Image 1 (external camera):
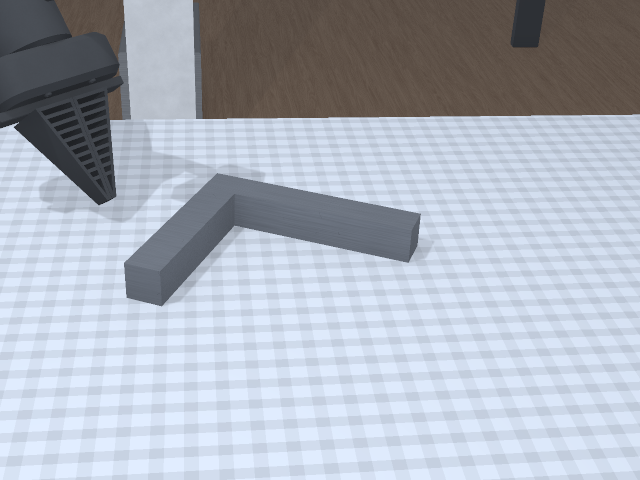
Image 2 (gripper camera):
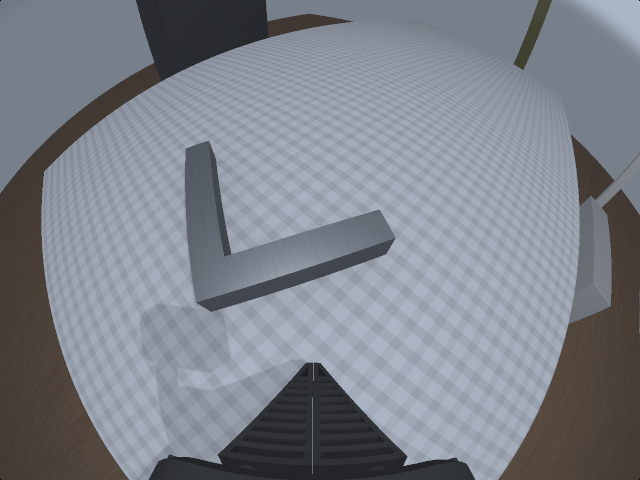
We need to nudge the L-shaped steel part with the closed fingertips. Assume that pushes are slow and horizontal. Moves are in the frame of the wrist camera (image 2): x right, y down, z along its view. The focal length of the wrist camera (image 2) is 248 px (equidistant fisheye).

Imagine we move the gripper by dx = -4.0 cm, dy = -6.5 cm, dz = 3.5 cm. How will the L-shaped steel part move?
It slides along with almost no turn.
